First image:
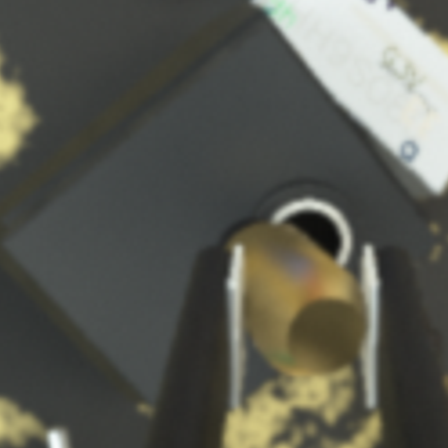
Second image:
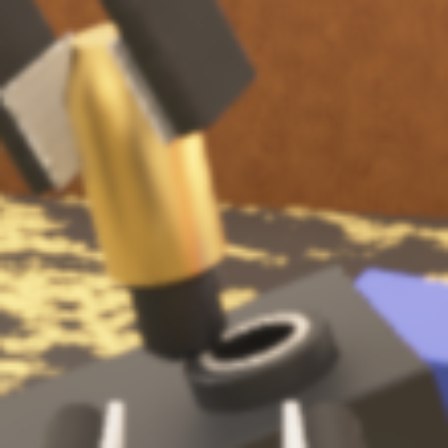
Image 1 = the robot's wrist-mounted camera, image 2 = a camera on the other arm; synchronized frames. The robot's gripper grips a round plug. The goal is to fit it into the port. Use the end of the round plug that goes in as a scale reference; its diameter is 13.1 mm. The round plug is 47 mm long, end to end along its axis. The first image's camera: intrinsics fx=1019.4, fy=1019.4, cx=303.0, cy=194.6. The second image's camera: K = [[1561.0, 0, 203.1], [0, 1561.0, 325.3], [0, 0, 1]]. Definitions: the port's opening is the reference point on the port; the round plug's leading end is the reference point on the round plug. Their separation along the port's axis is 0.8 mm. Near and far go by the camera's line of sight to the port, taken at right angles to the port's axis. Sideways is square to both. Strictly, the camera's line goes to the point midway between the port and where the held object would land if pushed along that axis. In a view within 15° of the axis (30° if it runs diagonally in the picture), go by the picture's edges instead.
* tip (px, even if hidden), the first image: (249, 250)
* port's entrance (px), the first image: (307, 243)
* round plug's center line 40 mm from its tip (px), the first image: (312, 320)
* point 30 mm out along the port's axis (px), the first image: (332, 293)
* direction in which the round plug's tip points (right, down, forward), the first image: [-0.28, -0.20, 0.94]
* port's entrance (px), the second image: (254, 341)
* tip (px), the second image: (187, 346)
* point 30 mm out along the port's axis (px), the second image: (181, 146)
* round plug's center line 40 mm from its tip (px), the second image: (124, 83)
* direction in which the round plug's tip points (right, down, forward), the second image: [0.21, 0.89, 0.40]
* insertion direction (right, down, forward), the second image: [0.34, 0.88, 0.32]
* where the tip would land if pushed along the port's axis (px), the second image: (189, 351)
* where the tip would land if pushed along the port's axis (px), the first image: (248, 249)

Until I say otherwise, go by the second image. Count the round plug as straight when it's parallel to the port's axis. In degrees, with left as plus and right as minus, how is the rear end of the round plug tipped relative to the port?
-7°

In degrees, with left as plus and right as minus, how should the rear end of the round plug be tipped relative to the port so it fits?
+7°

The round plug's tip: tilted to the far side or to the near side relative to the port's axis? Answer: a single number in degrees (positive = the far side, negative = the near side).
5

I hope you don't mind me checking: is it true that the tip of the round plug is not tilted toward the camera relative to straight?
Yes

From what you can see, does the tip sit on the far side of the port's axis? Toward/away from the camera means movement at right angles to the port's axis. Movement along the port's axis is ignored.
yes

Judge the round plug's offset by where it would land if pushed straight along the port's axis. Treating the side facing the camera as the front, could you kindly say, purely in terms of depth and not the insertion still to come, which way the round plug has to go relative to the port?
Toward the front

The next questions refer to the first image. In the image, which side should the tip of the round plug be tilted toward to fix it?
Right

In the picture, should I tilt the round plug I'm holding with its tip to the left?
No
